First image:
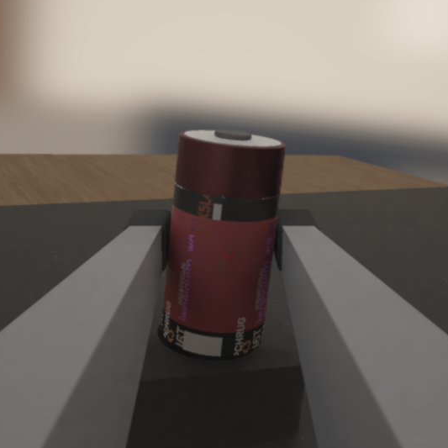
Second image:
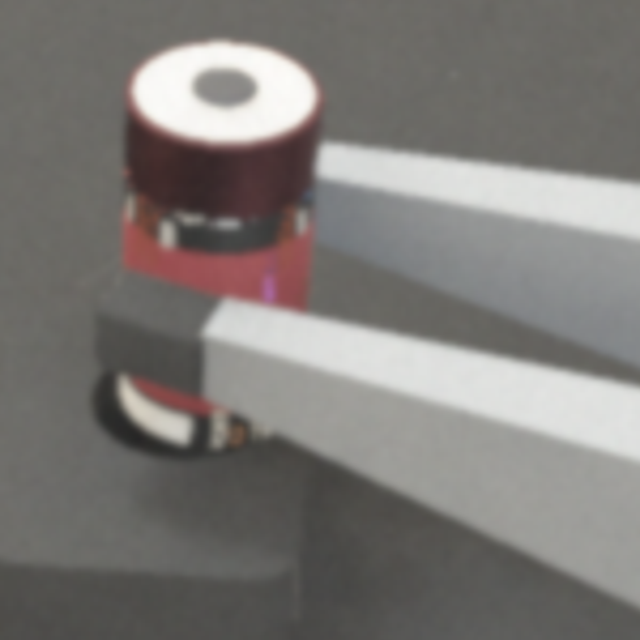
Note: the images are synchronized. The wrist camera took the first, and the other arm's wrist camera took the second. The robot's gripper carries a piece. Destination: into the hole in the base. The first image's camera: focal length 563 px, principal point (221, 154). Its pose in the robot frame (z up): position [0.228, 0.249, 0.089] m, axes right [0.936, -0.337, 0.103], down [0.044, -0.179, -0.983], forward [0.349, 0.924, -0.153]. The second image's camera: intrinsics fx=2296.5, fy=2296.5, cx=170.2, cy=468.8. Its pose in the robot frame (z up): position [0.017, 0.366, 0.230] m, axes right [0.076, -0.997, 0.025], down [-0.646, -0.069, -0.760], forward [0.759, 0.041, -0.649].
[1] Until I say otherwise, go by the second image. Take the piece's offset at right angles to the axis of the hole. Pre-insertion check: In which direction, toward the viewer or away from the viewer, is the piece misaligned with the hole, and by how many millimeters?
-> Toward the viewer, 1 mm
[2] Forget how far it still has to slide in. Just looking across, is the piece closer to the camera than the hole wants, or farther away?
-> closer
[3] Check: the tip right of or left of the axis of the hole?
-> right
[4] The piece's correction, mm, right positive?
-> -4 mm
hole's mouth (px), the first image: (207, 334)
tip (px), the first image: (212, 331)
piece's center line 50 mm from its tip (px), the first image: (232, 137)
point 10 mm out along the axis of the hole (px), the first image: (211, 298)
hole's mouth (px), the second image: (180, 401)
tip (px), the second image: (210, 390)
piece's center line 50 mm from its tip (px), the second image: (224, 91)
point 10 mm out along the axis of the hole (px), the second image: (182, 347)
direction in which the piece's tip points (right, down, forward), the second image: [-0.03, 0.76, 0.65]
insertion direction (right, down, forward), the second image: [-0.03, 0.76, 0.65]
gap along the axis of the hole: 3 mm
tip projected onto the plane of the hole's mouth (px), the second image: (209, 406)
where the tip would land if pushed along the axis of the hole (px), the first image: (210, 342)
